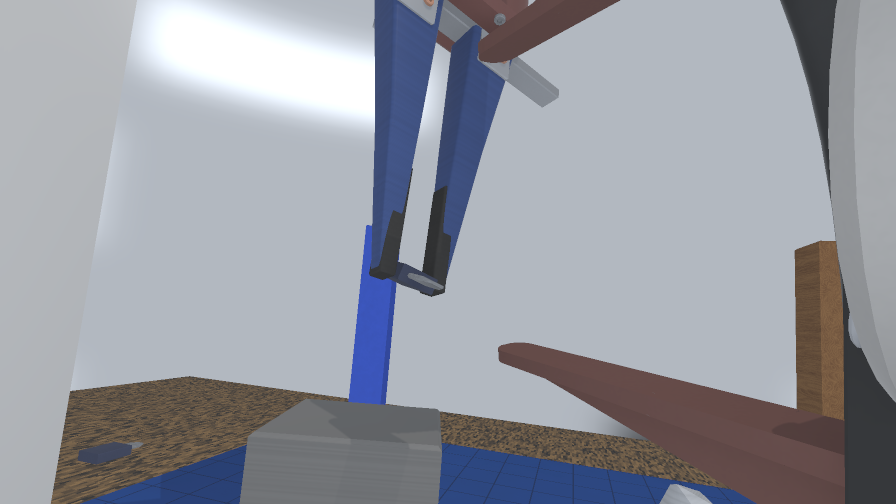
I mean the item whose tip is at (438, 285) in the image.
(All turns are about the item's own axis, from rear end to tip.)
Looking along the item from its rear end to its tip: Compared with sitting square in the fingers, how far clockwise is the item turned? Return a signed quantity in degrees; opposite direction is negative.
-5

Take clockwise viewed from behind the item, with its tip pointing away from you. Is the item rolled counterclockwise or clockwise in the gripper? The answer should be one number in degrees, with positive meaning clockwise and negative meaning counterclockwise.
-5
